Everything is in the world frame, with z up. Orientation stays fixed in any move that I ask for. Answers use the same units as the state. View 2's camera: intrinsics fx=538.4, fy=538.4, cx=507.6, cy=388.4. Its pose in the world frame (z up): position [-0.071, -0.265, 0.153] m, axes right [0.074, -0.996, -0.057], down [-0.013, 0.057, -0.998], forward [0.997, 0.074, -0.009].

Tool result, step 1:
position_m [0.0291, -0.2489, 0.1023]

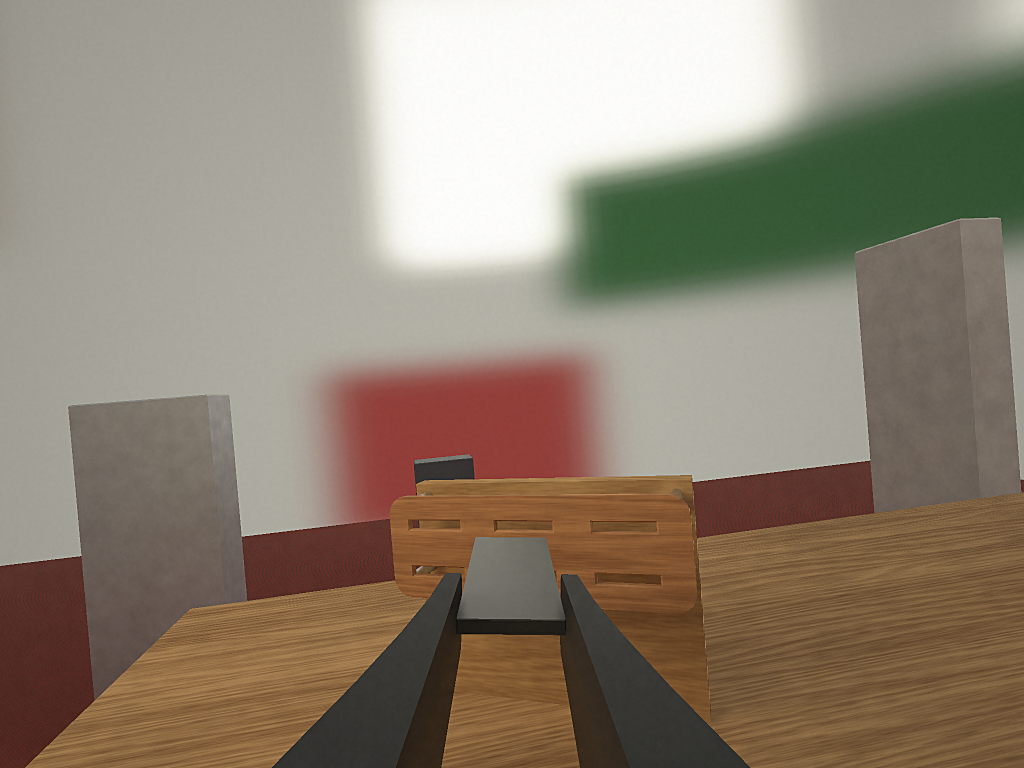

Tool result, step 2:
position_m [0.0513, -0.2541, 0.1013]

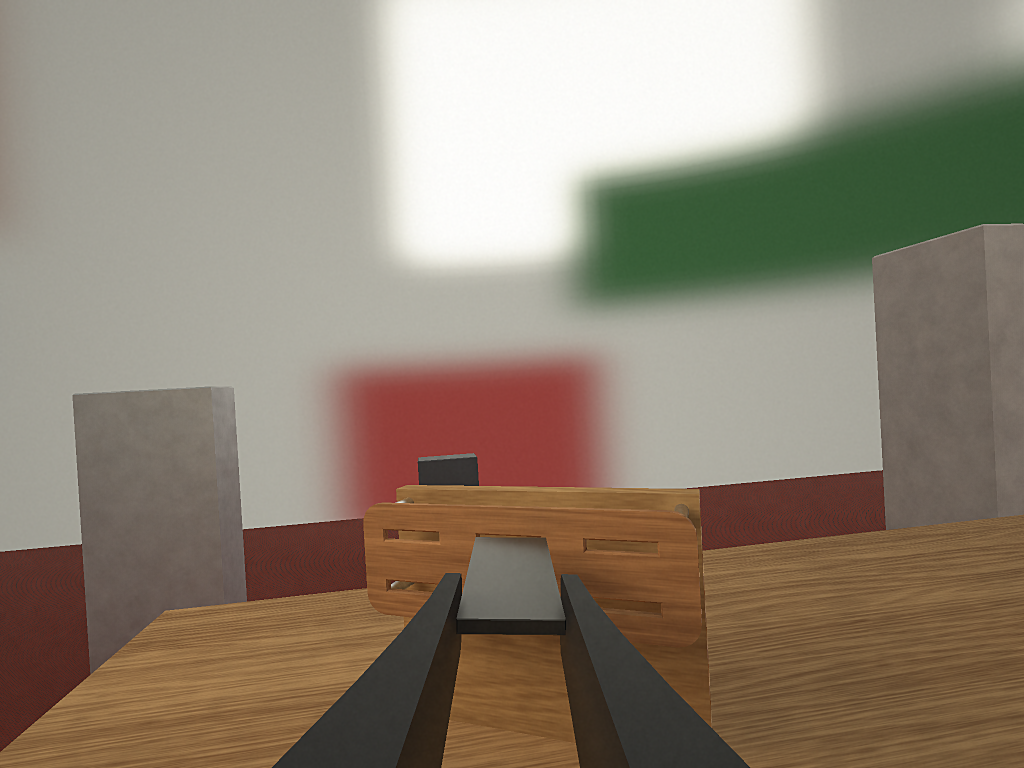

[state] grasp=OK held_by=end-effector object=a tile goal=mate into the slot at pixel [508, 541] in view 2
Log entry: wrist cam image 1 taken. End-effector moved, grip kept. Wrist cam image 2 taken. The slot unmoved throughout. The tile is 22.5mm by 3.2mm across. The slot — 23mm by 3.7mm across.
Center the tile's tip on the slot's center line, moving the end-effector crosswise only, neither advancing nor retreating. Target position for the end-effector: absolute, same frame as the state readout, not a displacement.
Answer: [0.0529, -0.2488, 0.0977]
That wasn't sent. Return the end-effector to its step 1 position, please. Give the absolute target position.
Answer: [0.0291, -0.2489, 0.1023]
